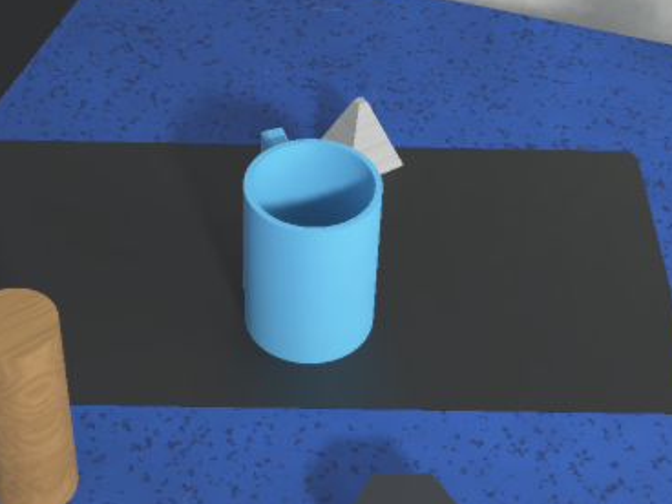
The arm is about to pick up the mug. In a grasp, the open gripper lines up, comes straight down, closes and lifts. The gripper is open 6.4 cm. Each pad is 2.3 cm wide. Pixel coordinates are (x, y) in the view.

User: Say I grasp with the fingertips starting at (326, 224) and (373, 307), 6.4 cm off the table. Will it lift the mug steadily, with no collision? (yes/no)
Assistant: yes
